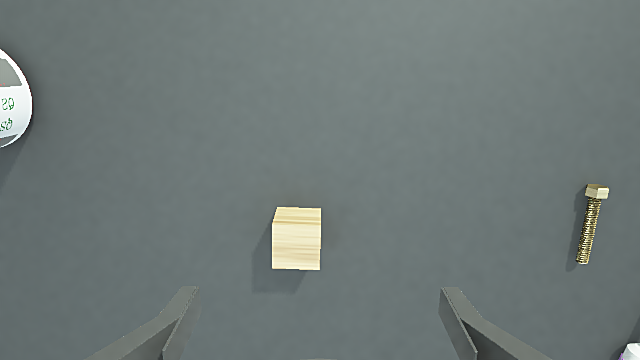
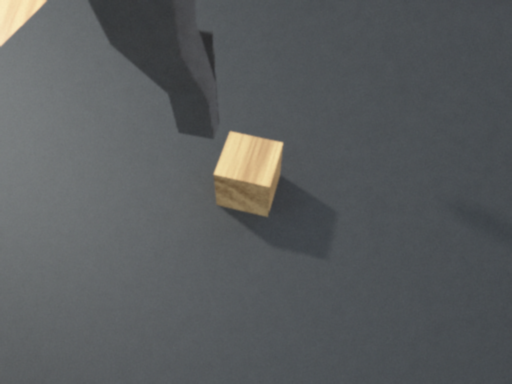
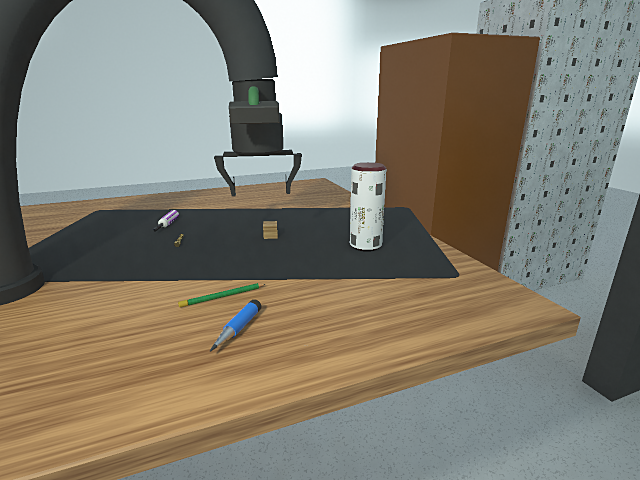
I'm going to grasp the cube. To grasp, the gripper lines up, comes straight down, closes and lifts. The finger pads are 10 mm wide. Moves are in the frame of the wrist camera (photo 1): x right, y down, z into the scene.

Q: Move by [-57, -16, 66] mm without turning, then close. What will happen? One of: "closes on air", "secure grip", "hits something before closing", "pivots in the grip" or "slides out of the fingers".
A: hits something before closing
